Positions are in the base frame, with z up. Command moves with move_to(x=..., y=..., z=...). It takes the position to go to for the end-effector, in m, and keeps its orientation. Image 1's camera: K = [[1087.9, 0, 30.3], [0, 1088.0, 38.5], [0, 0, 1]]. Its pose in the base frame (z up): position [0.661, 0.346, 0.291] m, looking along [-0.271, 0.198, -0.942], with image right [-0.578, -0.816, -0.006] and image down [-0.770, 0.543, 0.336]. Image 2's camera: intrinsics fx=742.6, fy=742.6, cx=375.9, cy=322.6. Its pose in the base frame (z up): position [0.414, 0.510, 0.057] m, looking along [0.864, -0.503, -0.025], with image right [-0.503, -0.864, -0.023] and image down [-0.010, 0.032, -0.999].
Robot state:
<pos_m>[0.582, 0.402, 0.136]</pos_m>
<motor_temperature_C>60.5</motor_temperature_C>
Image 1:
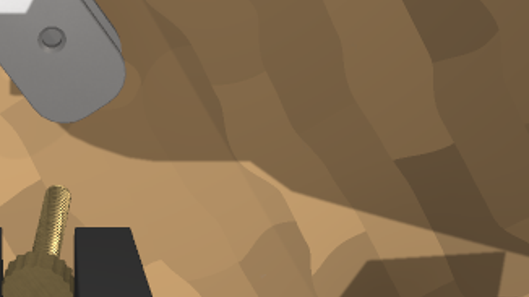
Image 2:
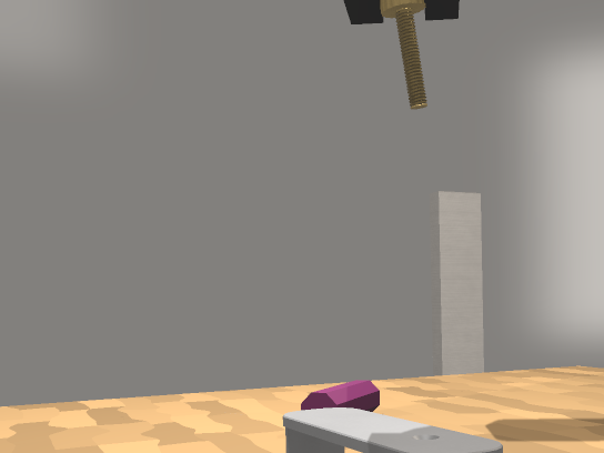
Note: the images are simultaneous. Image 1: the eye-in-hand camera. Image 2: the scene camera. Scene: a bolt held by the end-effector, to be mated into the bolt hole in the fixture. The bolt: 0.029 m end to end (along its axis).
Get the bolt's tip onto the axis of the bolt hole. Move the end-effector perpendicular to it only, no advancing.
move_to(x=0.581, y=0.403, z=0.136)
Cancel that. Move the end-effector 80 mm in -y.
move_to(x=0.582, y=0.322, z=0.136)
